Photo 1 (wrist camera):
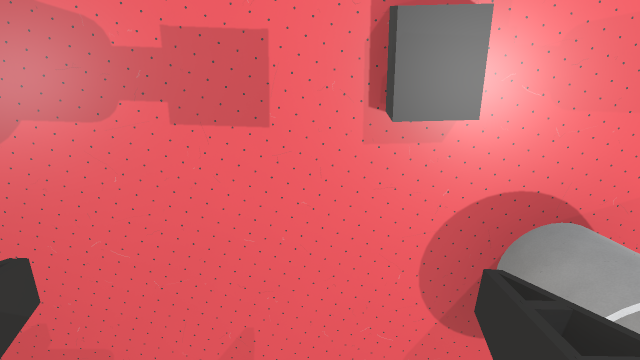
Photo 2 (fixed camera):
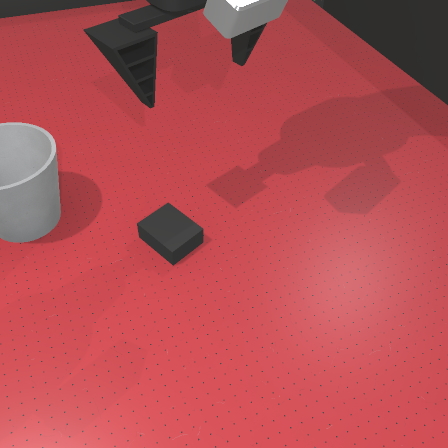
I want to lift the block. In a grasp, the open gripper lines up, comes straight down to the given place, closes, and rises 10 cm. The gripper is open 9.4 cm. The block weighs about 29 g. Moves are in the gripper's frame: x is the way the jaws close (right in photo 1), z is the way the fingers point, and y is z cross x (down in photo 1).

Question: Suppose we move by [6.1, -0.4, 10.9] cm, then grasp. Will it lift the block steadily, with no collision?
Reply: No

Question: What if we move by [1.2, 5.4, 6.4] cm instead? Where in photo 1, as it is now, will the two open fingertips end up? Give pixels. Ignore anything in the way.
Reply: [193, 296] and [425, 301]

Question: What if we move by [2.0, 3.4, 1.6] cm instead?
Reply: [173, 347] and [507, 353]
